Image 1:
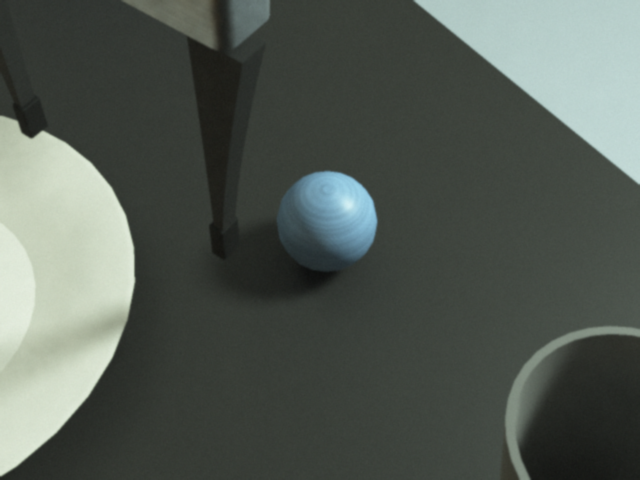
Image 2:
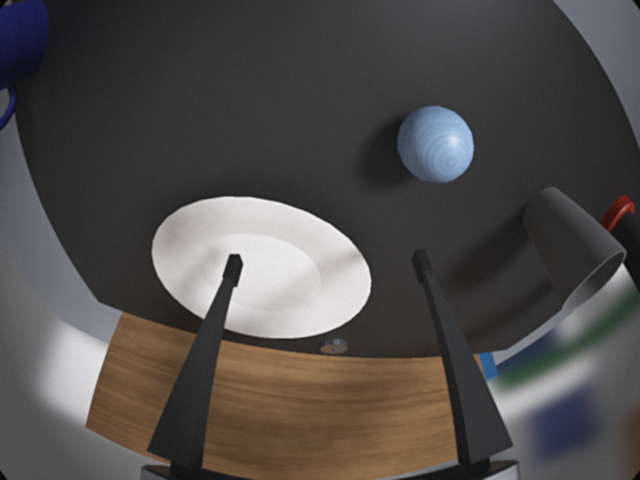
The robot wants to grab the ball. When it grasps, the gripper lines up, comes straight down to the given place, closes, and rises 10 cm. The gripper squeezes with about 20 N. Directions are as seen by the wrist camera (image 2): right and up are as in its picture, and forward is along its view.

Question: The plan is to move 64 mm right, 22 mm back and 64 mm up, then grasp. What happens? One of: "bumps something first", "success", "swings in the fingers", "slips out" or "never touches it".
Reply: success

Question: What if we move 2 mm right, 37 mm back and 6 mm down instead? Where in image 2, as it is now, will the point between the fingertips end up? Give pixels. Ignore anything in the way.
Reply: (335, 277)

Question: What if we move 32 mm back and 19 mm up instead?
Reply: (329, 221)
